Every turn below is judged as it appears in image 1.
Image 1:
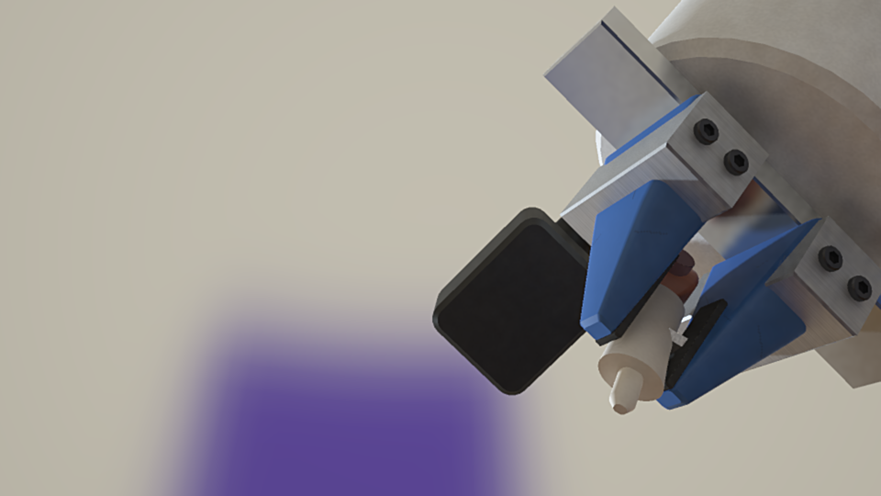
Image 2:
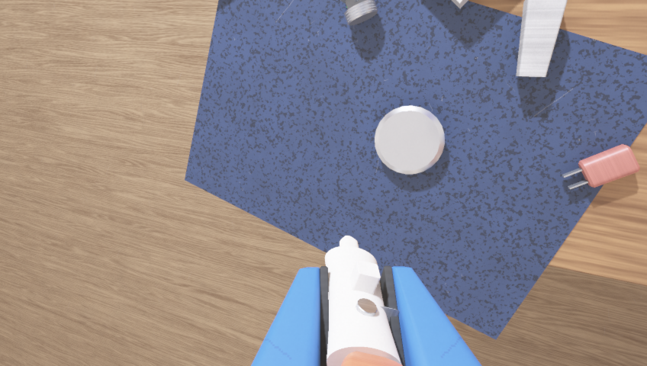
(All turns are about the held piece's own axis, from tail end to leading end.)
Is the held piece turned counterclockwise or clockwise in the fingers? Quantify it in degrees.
17° counterclockwise
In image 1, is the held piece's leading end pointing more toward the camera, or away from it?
Toward
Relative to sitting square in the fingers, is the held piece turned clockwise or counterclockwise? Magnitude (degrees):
17° counterclockwise
